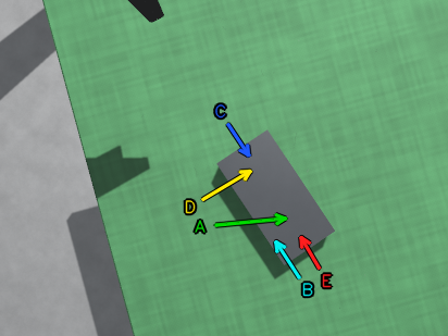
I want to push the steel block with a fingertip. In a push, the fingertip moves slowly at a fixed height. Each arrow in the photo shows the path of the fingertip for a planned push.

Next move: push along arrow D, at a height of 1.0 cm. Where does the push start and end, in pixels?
From (203, 199) to (250, 171)

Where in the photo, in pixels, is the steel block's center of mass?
(275, 195)

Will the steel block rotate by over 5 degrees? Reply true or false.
true
